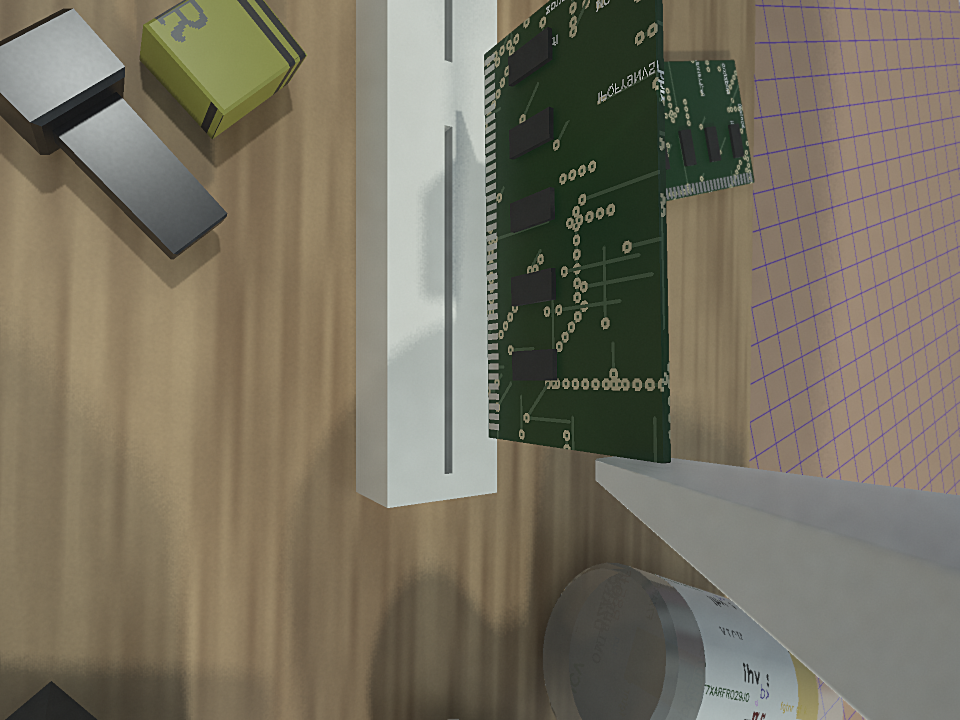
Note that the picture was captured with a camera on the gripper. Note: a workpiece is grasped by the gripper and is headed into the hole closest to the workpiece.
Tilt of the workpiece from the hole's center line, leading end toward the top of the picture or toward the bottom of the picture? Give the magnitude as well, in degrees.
Down, 1°
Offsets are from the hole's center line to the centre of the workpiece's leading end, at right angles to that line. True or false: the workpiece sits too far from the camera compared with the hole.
True
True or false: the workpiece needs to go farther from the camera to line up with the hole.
False
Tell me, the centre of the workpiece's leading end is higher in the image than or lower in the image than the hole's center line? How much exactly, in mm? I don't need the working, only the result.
Higher, 9 mm
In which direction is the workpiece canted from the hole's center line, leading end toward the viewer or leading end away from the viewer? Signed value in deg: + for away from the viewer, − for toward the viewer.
-1
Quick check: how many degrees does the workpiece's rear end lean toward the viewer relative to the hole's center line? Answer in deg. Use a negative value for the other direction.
-1
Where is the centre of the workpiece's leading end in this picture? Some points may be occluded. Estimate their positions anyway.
(489, 245)
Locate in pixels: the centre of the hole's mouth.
(448, 299)
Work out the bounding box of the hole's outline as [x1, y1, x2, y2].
[444, 131, 452, 467]
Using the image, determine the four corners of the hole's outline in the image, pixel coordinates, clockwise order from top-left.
(444, 131), (452, 133), (452, 467), (444, 467)
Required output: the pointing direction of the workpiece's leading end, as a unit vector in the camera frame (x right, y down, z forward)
[-0.55, 0.02, 0.83]
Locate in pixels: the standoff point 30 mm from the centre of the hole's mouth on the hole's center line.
(527, 285)
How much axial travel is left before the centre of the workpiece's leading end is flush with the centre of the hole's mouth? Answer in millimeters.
16 mm
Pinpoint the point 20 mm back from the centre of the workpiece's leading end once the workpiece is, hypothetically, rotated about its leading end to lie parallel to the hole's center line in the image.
(550, 226)
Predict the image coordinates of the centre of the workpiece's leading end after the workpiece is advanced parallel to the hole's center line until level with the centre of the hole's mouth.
(451, 256)
